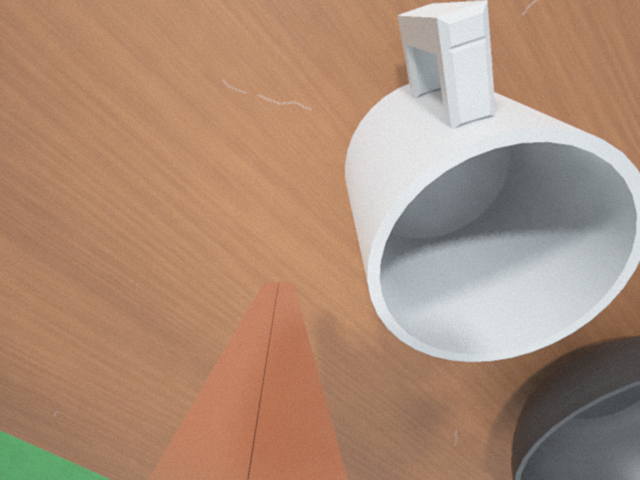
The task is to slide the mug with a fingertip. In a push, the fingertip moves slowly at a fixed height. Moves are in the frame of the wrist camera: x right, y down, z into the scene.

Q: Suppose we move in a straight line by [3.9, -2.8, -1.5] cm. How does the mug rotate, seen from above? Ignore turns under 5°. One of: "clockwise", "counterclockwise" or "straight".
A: clockwise
